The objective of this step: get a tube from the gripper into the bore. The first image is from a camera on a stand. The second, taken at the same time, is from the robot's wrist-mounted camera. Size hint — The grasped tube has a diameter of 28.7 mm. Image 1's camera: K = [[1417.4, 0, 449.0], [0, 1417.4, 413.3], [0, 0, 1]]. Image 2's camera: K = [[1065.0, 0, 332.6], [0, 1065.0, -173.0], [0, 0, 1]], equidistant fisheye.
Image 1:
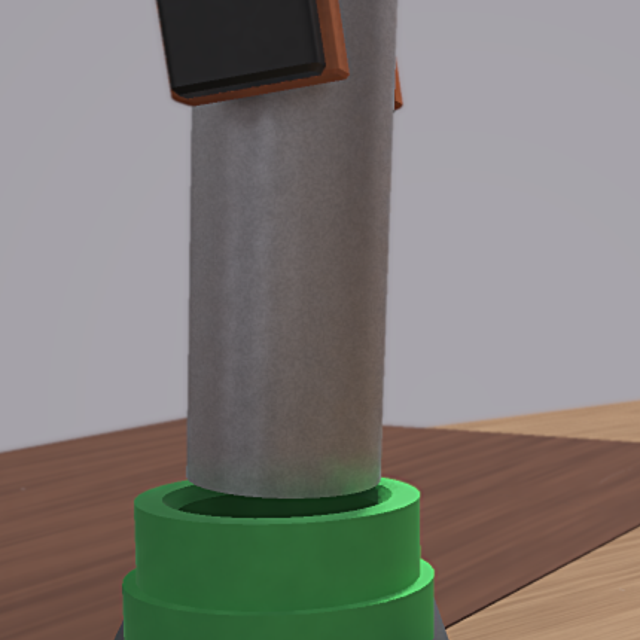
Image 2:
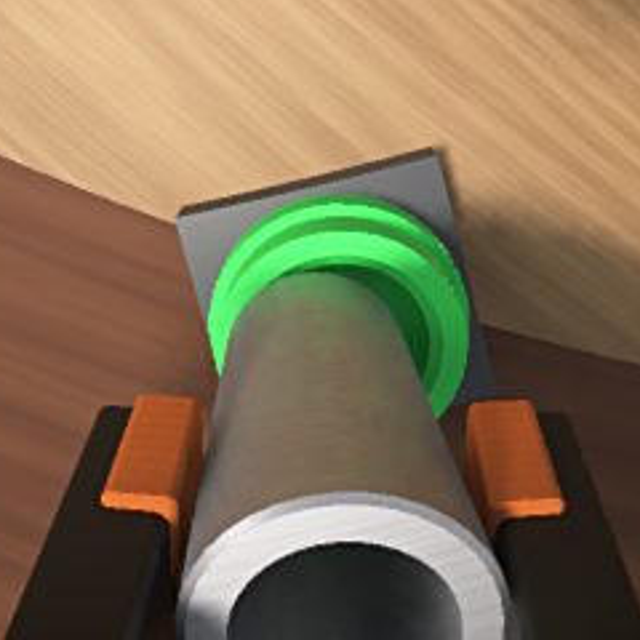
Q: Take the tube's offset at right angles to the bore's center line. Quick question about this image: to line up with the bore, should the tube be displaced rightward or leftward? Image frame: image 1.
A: It should be displaced leftward.

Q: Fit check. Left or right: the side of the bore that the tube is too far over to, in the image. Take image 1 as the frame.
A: Right

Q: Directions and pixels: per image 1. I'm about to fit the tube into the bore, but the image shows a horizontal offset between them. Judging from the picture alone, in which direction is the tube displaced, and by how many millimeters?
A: Right, 0.9 mm.

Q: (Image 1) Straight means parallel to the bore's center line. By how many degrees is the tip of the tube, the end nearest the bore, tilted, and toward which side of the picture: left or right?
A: 2° to the left

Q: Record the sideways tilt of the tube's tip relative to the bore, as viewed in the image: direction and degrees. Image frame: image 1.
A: Left, 2°

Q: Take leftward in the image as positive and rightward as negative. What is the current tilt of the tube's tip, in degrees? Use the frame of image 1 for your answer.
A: 2°

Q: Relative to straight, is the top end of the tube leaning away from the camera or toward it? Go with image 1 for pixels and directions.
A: It leans 2 degrees toward the camera.

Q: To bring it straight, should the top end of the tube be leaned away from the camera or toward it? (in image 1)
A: Lean it 2 degrees away from the camera.

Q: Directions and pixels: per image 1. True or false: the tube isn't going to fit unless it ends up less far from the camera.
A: True
